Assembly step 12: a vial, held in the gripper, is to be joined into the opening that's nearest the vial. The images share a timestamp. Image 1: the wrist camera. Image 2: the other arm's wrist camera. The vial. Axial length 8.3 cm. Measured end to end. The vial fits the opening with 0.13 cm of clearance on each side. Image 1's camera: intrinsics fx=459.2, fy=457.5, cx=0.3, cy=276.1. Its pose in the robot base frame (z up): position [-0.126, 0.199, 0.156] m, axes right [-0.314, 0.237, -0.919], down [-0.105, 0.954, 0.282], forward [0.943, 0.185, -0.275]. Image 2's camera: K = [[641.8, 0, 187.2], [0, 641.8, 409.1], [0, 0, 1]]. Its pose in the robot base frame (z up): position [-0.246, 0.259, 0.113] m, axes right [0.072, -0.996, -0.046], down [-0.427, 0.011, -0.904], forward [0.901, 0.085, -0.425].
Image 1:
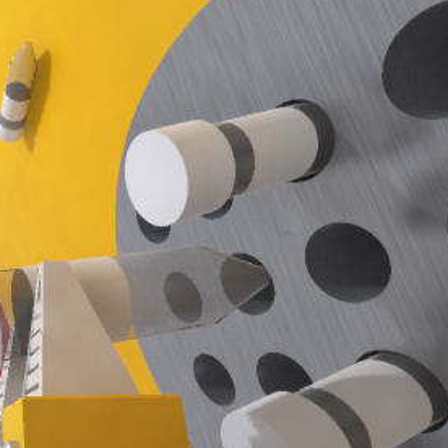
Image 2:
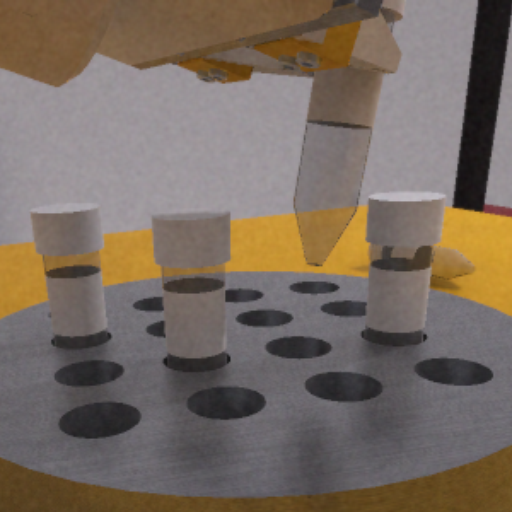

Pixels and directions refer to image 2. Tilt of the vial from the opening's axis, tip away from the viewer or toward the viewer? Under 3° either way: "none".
Toward
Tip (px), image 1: (261, 276)
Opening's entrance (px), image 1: (344, 263)
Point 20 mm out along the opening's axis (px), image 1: (287, 284)
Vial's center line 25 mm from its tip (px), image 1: (172, 290)
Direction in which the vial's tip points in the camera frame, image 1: [0.97, -0.12, 0.22]
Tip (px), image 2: (314, 264)
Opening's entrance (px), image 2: (298, 347)
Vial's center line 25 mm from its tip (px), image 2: (329, 182)
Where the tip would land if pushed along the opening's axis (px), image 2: (311, 346)
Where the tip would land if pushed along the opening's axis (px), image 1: (342, 247)
